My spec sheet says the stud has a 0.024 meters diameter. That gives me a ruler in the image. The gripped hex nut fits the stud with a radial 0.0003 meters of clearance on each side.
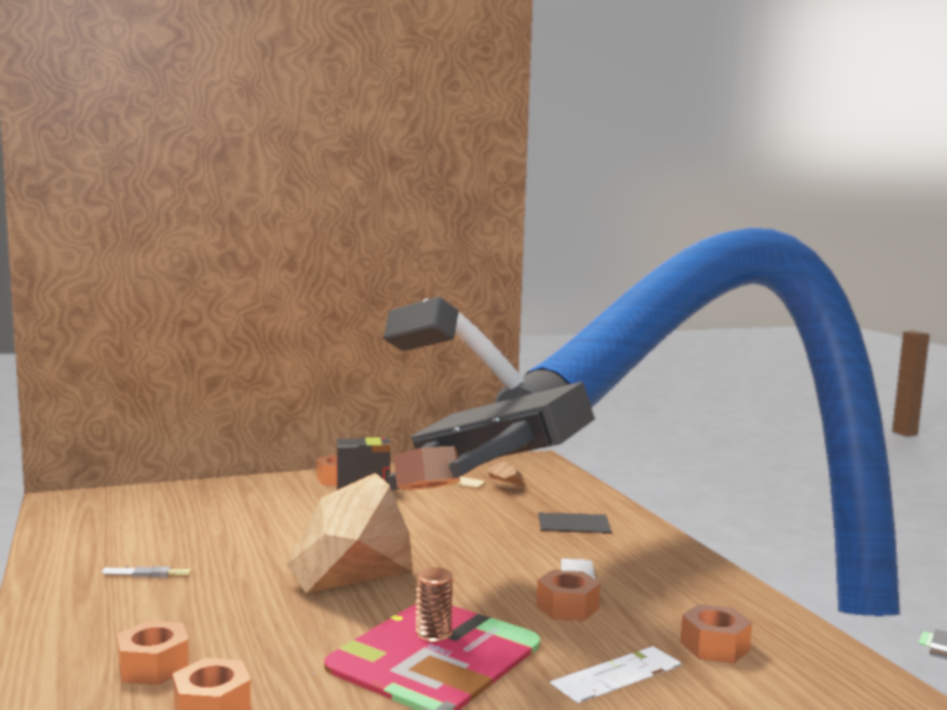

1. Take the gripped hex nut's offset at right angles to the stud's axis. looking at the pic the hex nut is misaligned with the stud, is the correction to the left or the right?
to the right
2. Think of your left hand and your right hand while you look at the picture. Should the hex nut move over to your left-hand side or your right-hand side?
It should move over to the right-hand side.
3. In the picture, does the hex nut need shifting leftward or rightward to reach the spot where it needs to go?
It needs shifting rightward.
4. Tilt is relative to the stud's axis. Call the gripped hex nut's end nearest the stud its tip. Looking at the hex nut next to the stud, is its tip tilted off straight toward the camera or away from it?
Its tip is tilted off toward the camera.
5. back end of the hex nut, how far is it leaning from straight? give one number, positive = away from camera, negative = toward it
+25°
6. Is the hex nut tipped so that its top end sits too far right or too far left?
left
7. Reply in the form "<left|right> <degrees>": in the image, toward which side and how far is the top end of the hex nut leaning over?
left 8
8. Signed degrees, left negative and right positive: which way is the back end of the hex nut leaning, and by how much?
-8°
